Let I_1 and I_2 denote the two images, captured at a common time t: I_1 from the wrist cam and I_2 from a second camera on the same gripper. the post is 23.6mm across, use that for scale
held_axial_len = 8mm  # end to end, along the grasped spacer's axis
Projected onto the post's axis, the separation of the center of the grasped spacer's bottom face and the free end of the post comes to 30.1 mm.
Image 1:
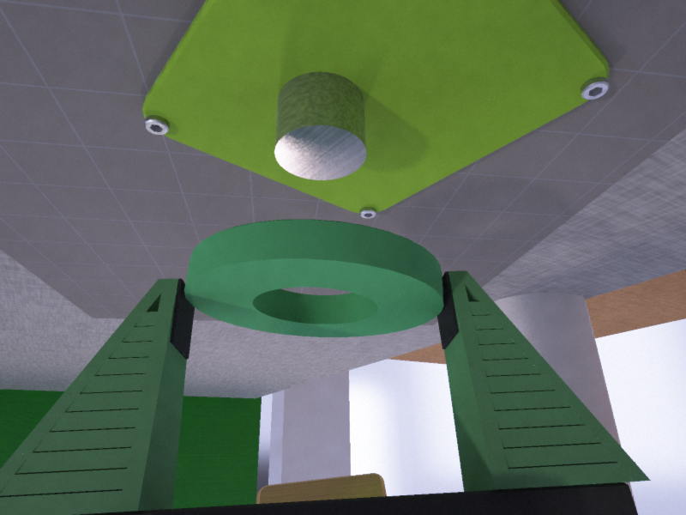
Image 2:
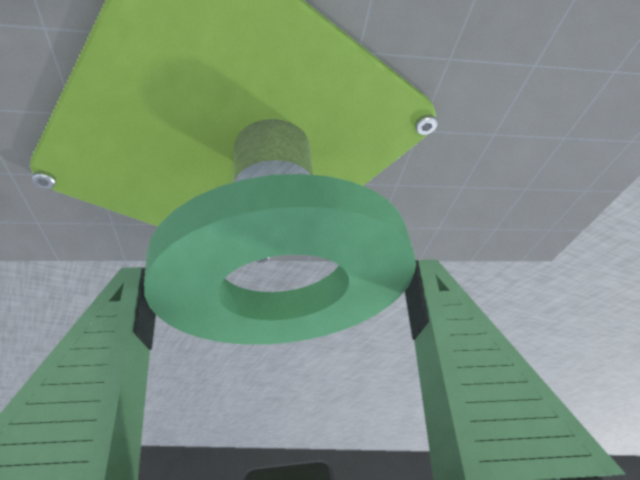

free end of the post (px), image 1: (320,155)
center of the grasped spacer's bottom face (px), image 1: (317,275)
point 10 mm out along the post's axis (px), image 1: (320,188)
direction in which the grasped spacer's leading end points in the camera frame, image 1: [0.03, -0.91, 0.41]
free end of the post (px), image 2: (274,189)
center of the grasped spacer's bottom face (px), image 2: (281,260)
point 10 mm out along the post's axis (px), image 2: (275,216)
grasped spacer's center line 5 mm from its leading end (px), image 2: (283,278)
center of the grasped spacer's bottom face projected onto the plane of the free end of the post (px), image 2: (275,168)
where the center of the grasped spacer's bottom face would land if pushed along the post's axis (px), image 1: (318,173)

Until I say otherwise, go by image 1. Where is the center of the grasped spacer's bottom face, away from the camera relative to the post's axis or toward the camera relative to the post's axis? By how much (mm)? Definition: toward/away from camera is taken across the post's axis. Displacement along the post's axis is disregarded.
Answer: away, 8 mm

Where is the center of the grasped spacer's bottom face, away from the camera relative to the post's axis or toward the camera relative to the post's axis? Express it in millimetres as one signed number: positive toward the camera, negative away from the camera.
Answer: -8

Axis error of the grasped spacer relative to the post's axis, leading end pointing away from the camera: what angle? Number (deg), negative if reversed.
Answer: 0

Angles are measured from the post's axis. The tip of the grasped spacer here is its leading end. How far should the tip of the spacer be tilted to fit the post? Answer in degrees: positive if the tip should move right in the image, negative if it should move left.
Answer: -3°

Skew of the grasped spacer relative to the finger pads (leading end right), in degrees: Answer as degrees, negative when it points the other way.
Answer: 4
